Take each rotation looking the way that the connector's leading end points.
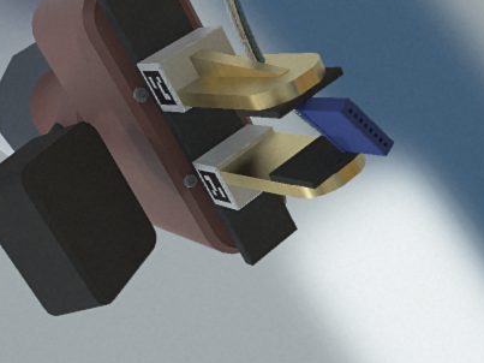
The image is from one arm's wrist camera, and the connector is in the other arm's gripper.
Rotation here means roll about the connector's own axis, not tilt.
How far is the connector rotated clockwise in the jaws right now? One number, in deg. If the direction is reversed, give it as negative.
23
